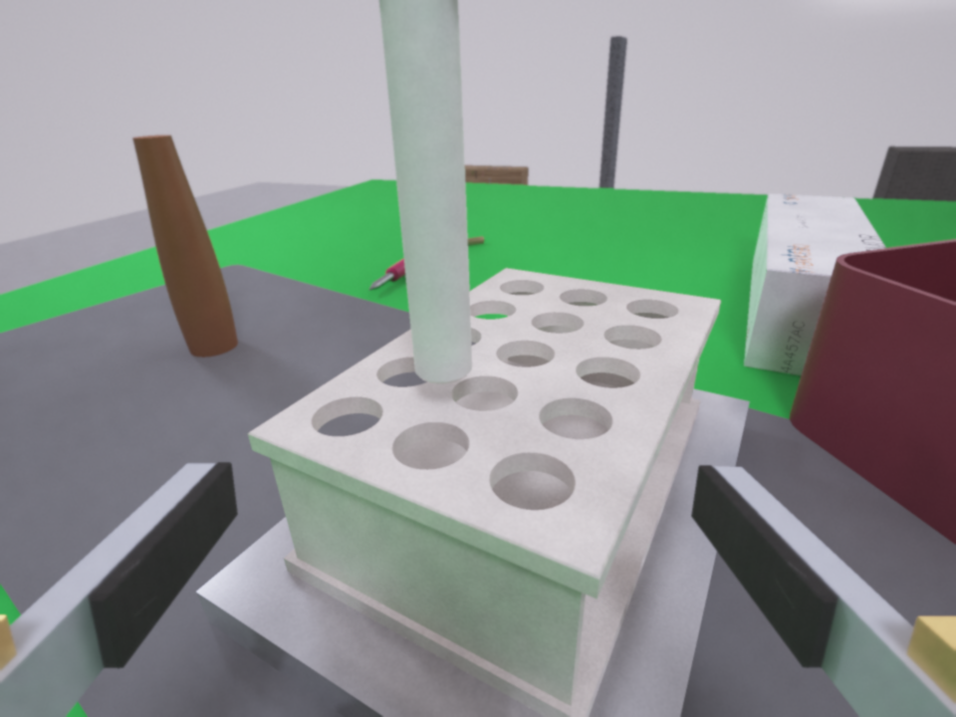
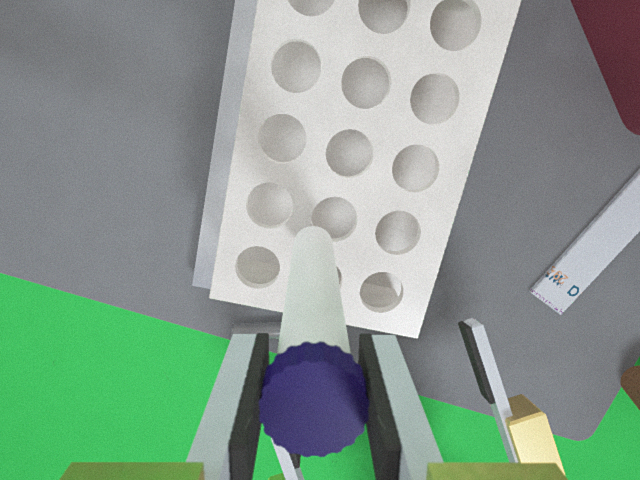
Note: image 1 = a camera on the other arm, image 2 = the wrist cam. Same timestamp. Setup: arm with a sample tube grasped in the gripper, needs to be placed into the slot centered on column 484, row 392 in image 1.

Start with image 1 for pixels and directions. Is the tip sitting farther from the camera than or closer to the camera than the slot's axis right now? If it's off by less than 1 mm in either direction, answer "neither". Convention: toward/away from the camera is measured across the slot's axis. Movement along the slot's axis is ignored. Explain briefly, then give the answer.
Image 1: tip at x=444, y=370, slot at x=484, y=392
Image 2: tip at x=313, y=244, slot at x=334, y=219
Let g be the gap along the axis, d the offset away from image 1's camera, and s the offset to the right in image 1
s ≈ -10.8 mm
In image 1 it looks 6.0 mm out along the axis: 0.85 g + 0.53 d + 0.02 s = 6.0
In image 2 it looks 7.7 mm out along the axis: 0.22 g - 0.97 d - 0.13 s = 7.7
Solving: g = 10.0 mm, d = -4.2 mm
So: closer

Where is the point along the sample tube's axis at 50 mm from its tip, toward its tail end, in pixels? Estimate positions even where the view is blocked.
x=430, y=173

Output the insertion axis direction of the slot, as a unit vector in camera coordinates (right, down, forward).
[0.03, 0.88, 0.47]

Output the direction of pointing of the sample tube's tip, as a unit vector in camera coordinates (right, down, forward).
[0.03, 0.88, 0.47]

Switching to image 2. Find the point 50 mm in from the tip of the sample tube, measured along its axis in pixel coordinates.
x=313, y=292

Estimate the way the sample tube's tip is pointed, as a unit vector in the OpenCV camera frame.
[-0.01, -0.27, 0.96]

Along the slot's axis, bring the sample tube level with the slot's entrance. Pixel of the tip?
x=313, y=237

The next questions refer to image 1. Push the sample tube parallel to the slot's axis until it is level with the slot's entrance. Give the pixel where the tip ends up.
x=446, y=402
